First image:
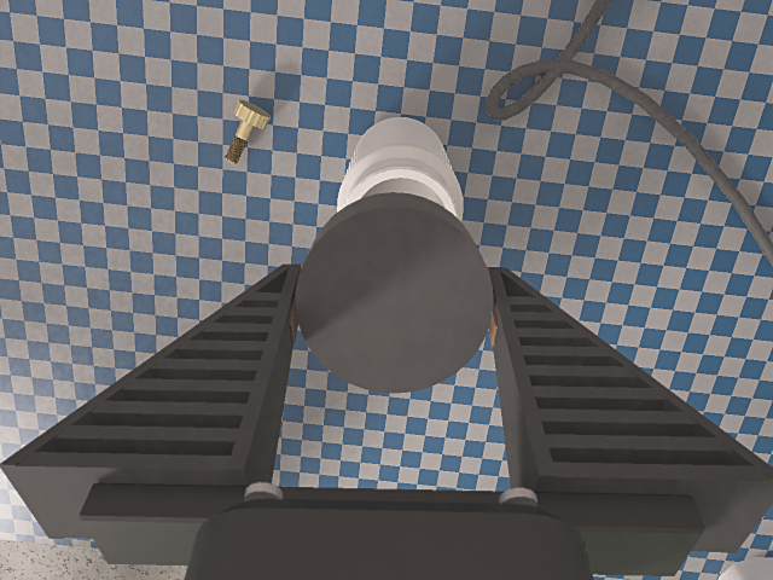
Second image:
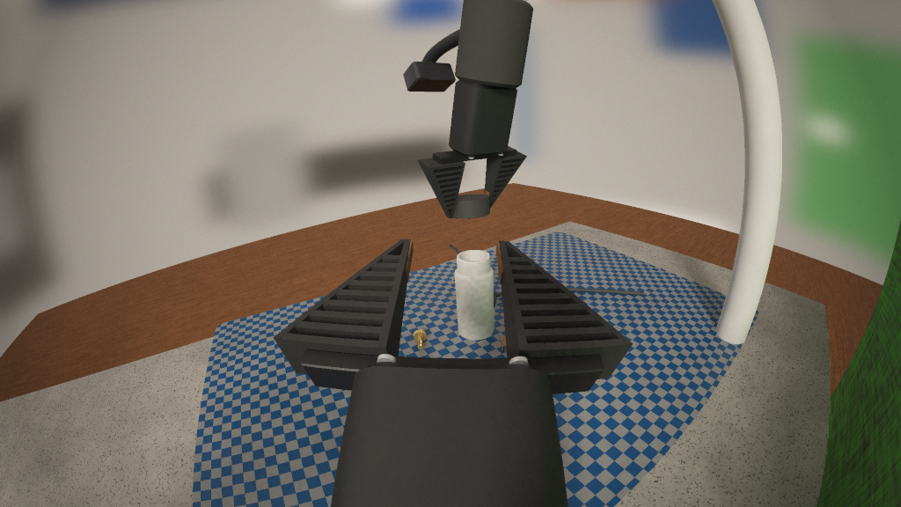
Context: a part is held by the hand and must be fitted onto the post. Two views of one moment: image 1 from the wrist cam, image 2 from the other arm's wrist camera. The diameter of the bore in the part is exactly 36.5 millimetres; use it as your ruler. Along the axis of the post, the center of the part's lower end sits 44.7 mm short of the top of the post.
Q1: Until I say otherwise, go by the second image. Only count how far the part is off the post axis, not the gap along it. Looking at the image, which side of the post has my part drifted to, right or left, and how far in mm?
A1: Left, 1.5 mm
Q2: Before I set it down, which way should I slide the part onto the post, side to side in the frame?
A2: Right
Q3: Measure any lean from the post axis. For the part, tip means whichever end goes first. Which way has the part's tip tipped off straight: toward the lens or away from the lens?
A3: Toward the lens, by 3.2°.
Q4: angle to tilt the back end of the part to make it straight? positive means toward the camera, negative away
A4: +3.2°
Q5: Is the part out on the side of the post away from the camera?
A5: No
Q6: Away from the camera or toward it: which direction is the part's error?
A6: Toward the camera.
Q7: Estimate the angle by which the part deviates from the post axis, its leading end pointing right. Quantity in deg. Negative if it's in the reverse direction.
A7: 1.7
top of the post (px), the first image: [400, 225]
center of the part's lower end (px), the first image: [393, 279]
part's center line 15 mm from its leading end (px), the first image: [394, 301]
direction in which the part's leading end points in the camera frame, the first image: [0.01, -0.32, 0.95]
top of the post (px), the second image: [473, 255]
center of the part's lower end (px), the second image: [469, 214]
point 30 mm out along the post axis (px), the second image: [471, 228]
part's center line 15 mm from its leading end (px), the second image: [468, 199]
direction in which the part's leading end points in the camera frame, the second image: [0.09, 0.94, 0.31]
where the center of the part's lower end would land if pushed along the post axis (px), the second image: [471, 256]
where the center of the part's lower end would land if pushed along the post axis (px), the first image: [394, 224]
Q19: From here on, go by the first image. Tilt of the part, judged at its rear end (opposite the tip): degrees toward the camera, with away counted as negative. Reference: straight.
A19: 3.6°
